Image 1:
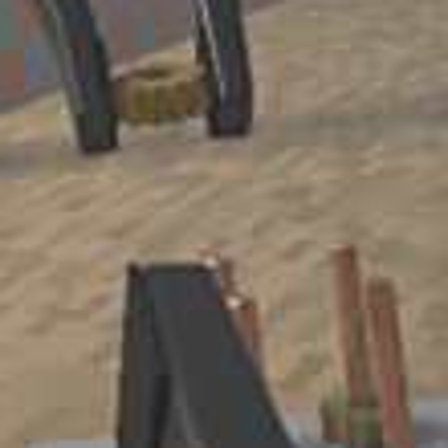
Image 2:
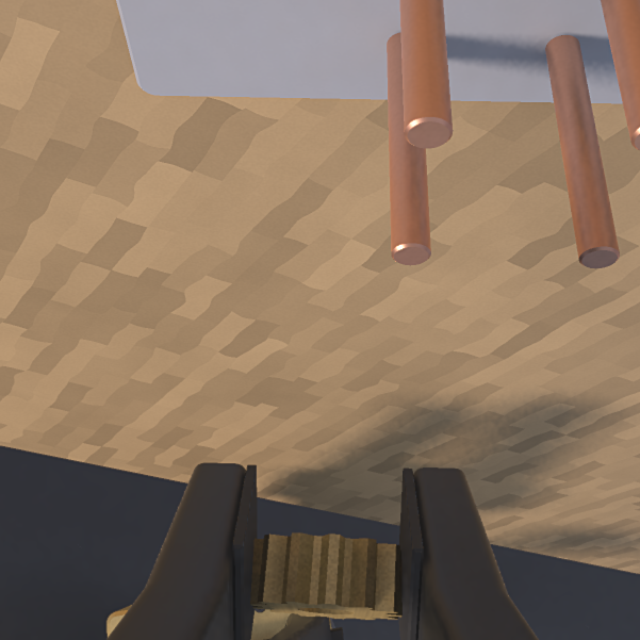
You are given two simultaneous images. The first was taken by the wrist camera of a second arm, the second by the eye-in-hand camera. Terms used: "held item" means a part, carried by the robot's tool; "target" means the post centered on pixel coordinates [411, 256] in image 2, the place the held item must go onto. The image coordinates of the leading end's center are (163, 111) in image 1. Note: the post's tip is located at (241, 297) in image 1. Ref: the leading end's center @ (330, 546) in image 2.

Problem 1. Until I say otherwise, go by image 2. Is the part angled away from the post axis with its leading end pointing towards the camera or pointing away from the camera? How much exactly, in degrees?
towards, 6°

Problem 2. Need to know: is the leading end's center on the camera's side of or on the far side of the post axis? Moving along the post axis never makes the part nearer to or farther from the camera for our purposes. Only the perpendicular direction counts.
far side

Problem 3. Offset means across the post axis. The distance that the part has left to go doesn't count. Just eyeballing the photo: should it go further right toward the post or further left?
It should go further right.

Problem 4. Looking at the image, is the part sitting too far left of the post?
Yes

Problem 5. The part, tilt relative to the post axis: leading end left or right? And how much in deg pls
right, 3°

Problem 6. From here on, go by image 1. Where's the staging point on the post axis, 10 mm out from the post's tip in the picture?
(235, 254)

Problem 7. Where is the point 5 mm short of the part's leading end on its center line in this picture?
(160, 90)

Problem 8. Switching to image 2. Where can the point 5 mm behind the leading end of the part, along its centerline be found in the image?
(327, 583)

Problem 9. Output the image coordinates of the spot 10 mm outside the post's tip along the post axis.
(413, 308)

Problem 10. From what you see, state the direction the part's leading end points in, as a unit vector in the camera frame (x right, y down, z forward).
[0.07, -0.88, 0.47]

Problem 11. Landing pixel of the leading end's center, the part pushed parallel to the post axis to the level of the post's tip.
(335, 273)

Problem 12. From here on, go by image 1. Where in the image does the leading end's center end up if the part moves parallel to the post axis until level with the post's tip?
(189, 312)

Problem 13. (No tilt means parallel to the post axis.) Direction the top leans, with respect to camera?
Toward the camera.

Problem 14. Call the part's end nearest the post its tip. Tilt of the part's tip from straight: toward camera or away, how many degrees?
Away, 6°
